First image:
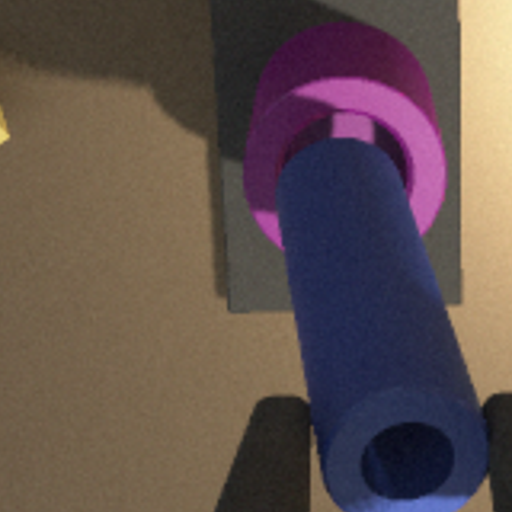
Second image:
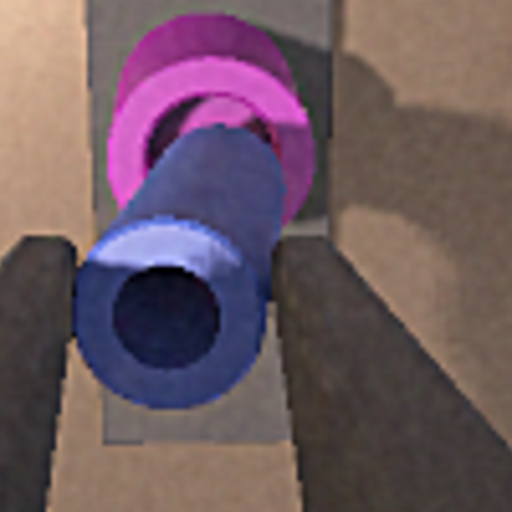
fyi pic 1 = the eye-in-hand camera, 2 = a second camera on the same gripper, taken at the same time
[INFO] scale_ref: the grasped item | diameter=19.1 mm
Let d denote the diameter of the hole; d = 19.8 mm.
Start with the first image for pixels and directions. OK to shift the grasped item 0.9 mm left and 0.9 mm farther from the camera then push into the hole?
No. That move goes the wrong way. Swing the grasped item's tail end 6° left and 7° closer to the camera, pivoting on its tip. Shift the grasped item 0.9 mm right and 0.9 mm farther from the camera. Then slide it straight in.
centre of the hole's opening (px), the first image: (344, 176)
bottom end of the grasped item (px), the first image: (338, 195)
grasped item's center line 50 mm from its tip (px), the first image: (387, 381)
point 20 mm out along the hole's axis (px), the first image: (345, 220)
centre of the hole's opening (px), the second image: (211, 160)
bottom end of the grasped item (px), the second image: (219, 189)
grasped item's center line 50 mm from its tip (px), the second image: (183, 275)
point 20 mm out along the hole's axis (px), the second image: (214, 201)
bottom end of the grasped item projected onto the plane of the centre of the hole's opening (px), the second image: (217, 165)
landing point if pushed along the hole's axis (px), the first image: (338, 170)
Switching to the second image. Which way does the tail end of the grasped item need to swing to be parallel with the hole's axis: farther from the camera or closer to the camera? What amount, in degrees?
farther, 8°
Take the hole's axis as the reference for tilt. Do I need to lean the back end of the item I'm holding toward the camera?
No.
